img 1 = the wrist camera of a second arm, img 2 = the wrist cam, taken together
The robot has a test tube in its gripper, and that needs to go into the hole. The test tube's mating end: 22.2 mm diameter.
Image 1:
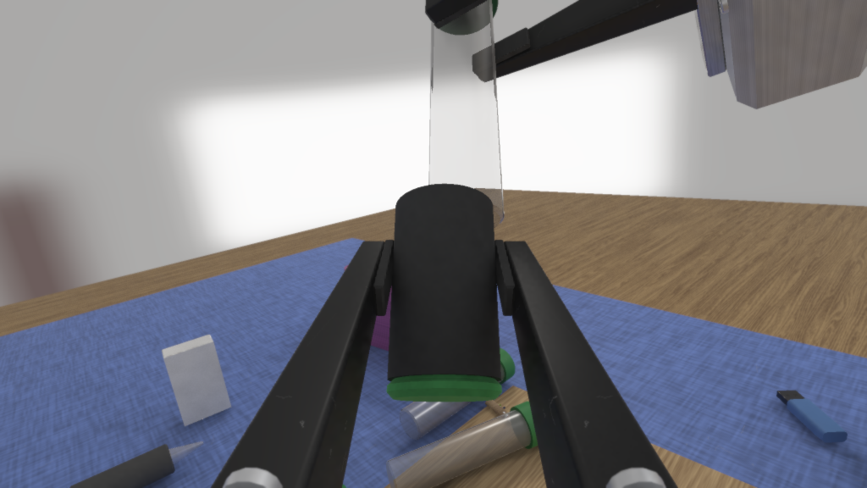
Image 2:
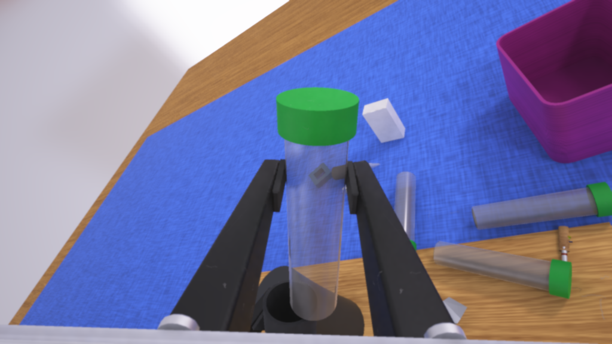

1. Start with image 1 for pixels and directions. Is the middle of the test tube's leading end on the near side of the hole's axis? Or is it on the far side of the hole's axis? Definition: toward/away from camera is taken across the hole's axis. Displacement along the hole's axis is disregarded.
Far side
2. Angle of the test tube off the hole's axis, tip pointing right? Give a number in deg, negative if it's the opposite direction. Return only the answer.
0
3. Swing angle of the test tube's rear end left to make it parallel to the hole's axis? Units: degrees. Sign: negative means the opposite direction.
0
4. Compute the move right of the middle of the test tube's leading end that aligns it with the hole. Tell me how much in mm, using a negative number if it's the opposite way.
-6.0
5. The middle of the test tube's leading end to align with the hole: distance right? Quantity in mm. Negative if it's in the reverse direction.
-6.0
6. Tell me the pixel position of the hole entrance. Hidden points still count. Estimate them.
(444, 207)
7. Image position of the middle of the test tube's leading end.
(465, 221)
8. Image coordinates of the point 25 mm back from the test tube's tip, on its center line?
(464, 148)
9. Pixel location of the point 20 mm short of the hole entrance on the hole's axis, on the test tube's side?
(444, 145)
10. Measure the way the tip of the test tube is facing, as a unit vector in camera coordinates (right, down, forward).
[0.00, 0.92, -0.38]
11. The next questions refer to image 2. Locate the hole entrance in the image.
(290, 300)
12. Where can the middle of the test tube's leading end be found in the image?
(313, 301)
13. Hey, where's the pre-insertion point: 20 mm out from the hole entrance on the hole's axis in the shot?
(289, 270)
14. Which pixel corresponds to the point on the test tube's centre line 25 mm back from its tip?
(314, 263)
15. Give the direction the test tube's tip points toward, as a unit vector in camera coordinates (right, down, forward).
[-0.01, 0.87, 0.49]
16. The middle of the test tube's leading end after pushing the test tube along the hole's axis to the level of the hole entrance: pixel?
(313, 301)
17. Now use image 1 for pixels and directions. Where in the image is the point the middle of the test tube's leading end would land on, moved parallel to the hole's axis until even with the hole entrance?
(465, 222)
